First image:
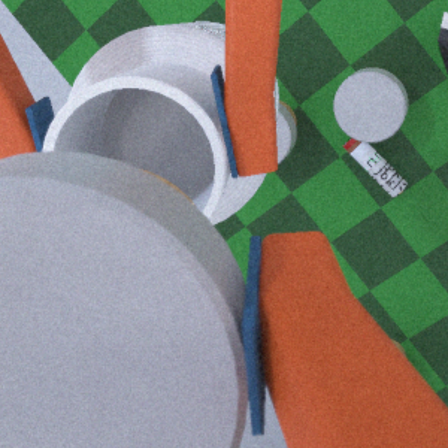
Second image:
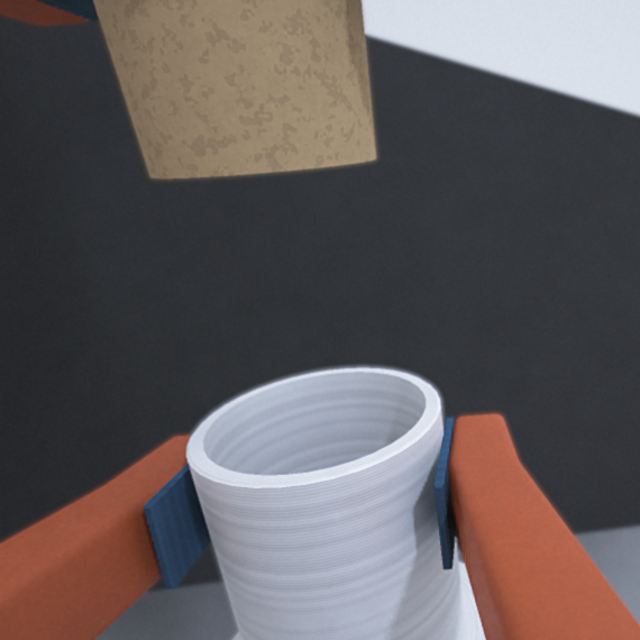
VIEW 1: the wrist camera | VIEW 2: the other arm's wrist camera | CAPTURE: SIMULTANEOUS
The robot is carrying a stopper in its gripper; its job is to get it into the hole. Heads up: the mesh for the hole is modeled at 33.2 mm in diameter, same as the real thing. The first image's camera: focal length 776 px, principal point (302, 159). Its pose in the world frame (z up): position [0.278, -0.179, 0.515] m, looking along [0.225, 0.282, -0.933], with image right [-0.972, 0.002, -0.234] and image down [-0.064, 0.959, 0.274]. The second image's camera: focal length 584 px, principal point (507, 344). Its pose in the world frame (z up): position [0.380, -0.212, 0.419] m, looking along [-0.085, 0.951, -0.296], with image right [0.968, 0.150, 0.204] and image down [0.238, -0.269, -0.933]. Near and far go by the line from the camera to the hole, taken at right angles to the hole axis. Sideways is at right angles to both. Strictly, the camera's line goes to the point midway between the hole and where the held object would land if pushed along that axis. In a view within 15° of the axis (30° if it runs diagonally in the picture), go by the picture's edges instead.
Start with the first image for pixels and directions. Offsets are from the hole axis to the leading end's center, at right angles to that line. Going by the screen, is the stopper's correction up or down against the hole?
The correction is up on the screen.
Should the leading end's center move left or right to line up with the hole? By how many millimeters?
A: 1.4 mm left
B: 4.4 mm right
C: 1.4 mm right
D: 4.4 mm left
D
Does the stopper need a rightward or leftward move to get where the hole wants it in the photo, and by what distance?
Leftward, 4.4 mm
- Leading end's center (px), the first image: (118, 260)
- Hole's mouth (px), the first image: (133, 169)
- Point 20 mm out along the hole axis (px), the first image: (111, 191)
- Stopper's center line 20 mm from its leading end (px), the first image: (86, 306)
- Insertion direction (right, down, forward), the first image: [-0.02, -0.19, 0.98]
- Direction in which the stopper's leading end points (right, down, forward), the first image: [-0.02, -0.18, 0.98]
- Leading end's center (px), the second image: (269, 166)
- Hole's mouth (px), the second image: (319, 414)
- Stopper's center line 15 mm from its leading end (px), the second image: (247, 53)
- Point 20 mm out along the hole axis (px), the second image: (295, 291)
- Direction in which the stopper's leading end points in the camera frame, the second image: [0.06, 0.93, 0.36]
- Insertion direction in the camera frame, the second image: [0.06, 0.93, 0.36]
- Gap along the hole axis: 36.8 mm
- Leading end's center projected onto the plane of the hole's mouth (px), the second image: (315, 393)
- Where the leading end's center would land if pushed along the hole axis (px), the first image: (156, 204)
